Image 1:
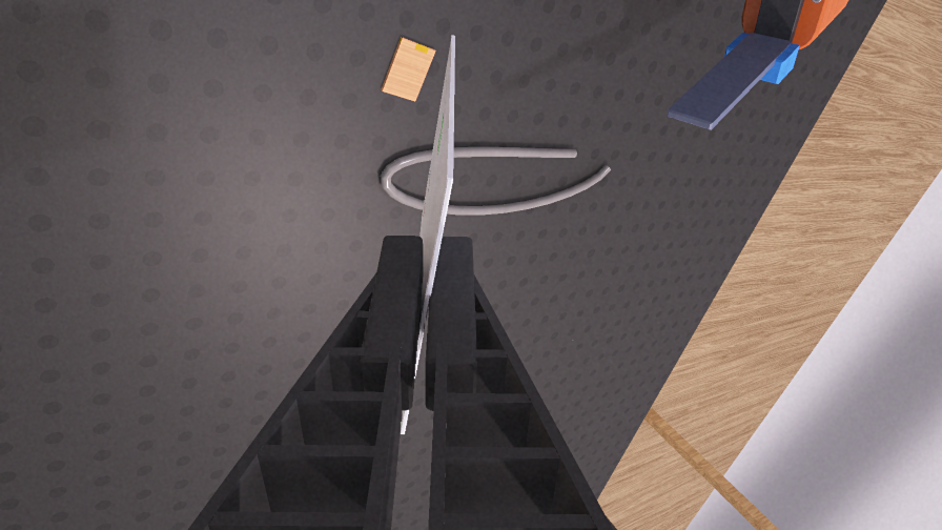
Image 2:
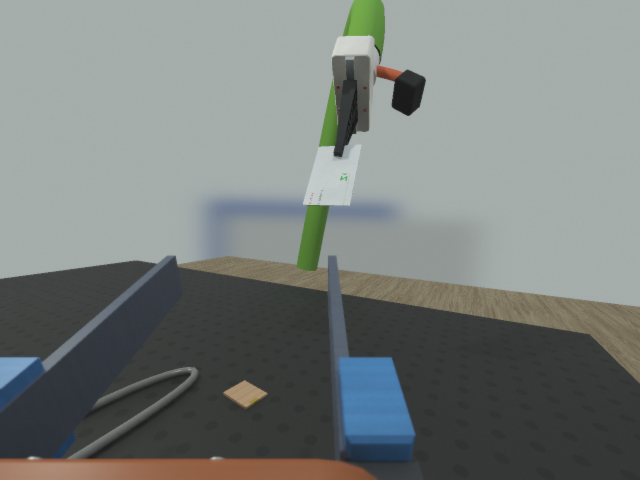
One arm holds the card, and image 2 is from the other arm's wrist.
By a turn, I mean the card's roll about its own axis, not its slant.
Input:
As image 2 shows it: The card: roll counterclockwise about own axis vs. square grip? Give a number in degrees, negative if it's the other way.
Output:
9
